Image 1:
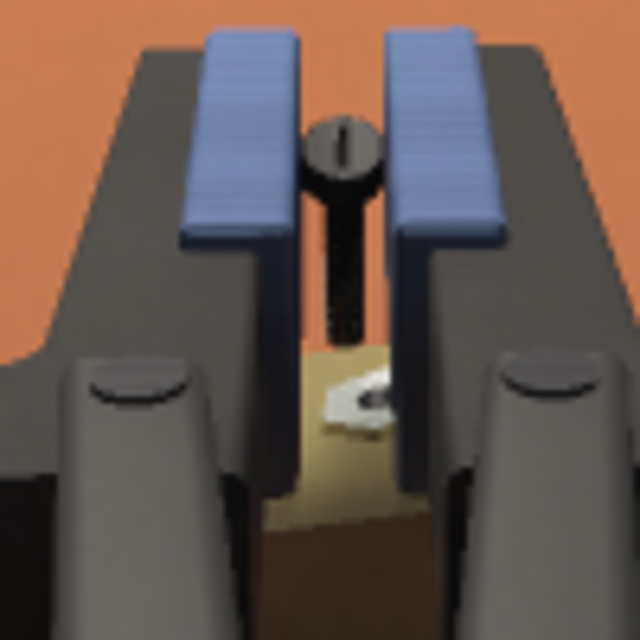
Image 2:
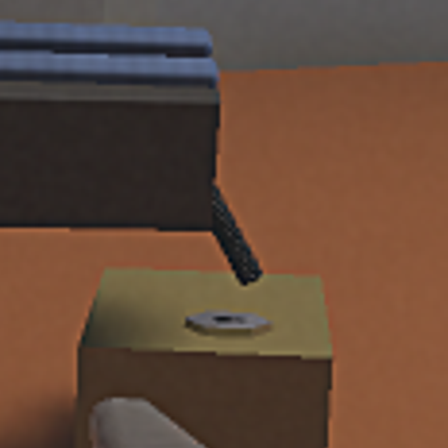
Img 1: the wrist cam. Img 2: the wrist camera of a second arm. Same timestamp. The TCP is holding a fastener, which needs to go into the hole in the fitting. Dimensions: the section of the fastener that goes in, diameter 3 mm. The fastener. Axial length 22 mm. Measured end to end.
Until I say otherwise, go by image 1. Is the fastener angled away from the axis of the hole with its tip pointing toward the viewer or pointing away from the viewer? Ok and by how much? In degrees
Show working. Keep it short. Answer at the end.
If it were straight, the fastener would be seen about 65° from end-on
It's seen about 34° from end-on
Its top leans 65 - 34 = 31° toward the viewer, so its tip points away from the viewer
Answer: away, 31°
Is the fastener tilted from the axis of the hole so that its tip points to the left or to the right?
left
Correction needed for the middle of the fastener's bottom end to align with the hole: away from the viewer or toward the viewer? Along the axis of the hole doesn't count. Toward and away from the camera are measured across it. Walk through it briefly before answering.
Image 1: tip at (345, 334), hole at (380, 397)
Image 2: tip at (251, 278), hole at (228, 319)
Let g be the gap along the axis, d the offset away from image 1's camera, and s the offset to the right in image 1
s ≈ -1.6 mm
In image 1 it looks 5.0 mm out along the axis: 0.9 g + 0.45 d = 5.0
In image 2 it looks 2.3 mm across the axis (right is positive): 0.99 d + 0.17 s = 2.3
Solving: g = 4.3 mm, d = 2.6 mm
Answer: toward
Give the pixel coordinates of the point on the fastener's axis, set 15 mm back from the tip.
(343, 208)
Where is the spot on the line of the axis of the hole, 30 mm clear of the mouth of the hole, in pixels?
(301, 5)
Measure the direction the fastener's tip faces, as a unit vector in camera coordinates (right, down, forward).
[-0.04, 0.59, 0.81]
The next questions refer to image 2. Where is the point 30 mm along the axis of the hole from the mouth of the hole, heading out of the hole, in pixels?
(243, 39)
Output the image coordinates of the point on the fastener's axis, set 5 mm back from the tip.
(231, 240)
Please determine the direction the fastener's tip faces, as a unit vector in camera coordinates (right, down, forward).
[0.49, 0.79, 0.37]
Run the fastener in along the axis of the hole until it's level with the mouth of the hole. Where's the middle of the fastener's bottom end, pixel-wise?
(249, 316)
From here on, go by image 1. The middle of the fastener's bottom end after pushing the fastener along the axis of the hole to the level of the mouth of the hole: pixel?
(356, 386)
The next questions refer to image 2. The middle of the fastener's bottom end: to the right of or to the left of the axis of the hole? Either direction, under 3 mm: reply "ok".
ok
